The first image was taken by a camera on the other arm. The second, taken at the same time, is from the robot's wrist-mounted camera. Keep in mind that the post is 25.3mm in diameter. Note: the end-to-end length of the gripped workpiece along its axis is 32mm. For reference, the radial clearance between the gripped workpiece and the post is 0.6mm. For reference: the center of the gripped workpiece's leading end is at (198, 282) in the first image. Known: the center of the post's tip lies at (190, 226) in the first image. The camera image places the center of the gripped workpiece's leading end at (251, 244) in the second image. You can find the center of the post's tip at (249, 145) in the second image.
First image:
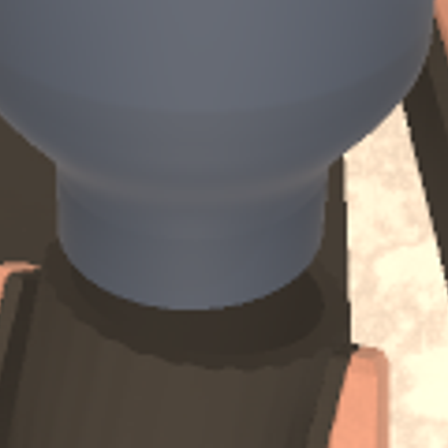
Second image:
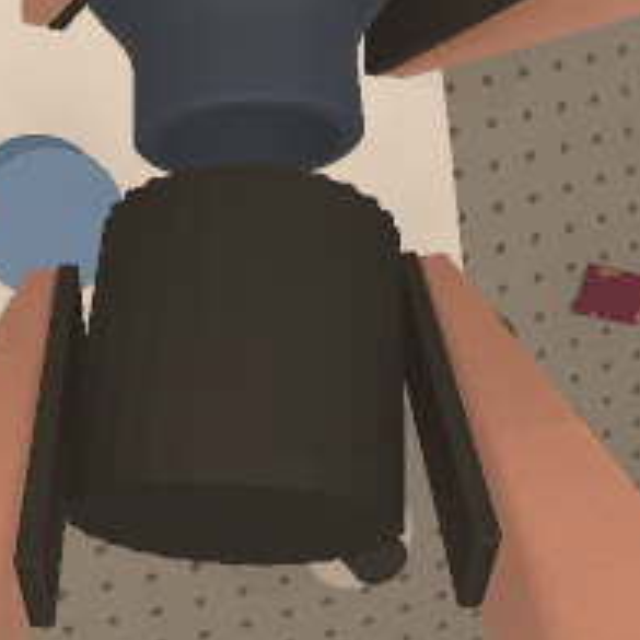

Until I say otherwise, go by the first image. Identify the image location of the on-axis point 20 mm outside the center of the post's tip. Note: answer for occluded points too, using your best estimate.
(187, 363)

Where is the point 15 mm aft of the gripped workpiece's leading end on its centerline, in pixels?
(170, 391)

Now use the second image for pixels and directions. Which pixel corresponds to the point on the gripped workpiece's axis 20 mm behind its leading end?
(239, 416)

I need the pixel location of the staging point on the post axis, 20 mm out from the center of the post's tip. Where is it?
(258, 324)

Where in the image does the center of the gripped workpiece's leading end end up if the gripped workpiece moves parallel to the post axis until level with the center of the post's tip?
(246, 155)

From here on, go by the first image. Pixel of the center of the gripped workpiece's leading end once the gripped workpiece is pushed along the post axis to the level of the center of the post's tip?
(200, 207)

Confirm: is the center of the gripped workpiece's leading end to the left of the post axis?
no

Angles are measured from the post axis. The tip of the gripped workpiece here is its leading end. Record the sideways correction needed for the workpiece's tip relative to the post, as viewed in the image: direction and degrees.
Left, 10°

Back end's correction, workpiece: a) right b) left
a

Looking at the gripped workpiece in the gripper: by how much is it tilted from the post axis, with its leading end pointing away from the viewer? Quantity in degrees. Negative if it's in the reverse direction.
11

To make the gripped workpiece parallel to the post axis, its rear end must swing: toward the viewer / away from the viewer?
away

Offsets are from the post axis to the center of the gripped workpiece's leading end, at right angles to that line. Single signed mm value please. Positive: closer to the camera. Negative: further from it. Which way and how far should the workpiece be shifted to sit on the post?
3.0

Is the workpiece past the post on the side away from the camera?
Yes
